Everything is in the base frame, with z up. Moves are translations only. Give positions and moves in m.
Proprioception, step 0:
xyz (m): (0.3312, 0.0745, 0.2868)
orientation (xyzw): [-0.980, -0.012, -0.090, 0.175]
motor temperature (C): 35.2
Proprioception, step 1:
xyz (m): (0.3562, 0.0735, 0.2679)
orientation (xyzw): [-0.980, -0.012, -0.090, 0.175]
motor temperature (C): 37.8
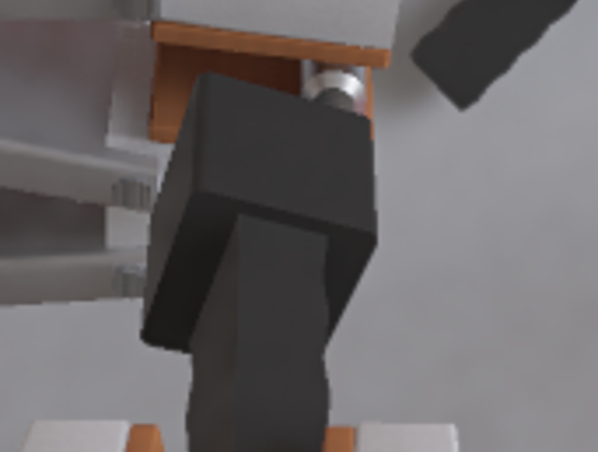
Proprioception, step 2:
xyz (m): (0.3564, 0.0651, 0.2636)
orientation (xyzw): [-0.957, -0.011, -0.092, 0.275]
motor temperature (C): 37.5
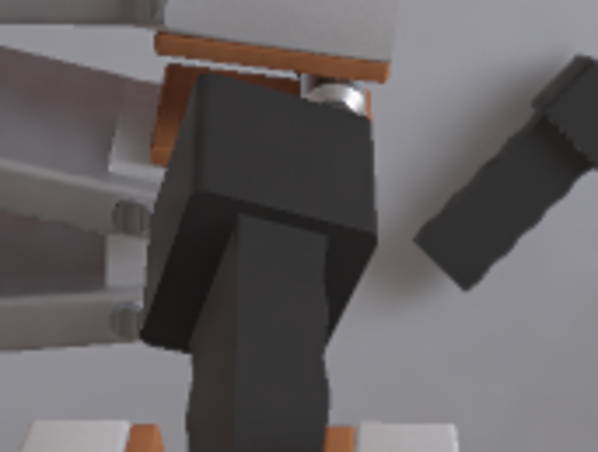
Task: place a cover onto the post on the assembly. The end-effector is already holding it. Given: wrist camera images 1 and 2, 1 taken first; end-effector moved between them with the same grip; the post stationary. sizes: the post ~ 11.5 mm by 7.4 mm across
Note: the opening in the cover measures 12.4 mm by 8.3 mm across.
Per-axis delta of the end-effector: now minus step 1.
(0.0002, -0.0084, -0.0043)

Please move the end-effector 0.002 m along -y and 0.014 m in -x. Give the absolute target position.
(0.3424, 0.0631, 0.2636)
